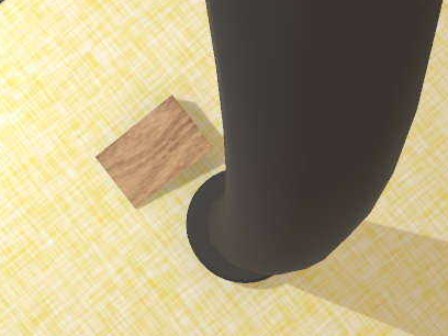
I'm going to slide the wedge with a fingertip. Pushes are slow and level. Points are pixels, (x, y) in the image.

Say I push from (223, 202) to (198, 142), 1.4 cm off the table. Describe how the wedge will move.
It slides, and turns counterclockwise by about 20° (seen from above).
